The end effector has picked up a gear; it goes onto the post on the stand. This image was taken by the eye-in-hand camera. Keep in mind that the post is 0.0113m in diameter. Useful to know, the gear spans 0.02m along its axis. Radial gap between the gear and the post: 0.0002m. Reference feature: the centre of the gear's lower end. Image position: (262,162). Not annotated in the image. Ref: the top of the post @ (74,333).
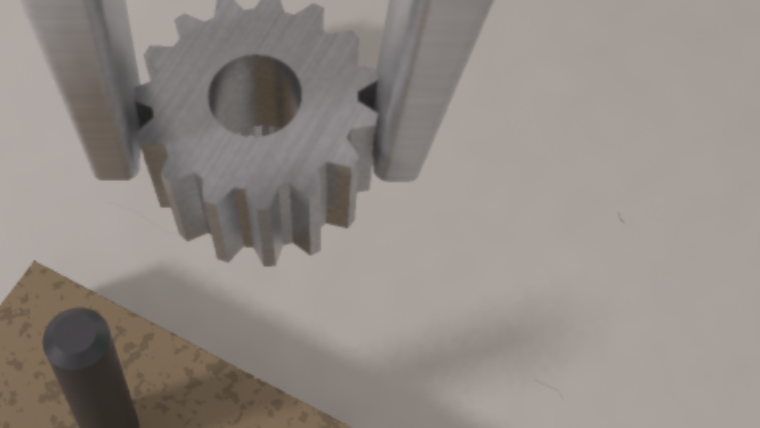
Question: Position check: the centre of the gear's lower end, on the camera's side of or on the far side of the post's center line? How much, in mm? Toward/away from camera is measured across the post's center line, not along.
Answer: Far side, 0.3 mm
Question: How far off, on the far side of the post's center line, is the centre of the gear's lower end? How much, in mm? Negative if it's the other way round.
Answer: 0.3
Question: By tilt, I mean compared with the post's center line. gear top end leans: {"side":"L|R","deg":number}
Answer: {"side":"L","deg":3}
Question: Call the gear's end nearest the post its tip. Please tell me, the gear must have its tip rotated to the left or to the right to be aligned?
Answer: To the left.
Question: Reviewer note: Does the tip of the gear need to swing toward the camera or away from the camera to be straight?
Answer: The tip needs to swing 7° toward the camera.
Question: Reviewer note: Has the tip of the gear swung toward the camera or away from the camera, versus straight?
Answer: The tip has swung 7° away from the camera.
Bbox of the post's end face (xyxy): [52, 313, 96, 353]
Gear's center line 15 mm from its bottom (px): (256,112)
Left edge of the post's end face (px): (52,337)
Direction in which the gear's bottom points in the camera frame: [0.02, 0.45, 0.89]
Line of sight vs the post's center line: 26°
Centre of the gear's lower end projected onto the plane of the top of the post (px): (266,289)
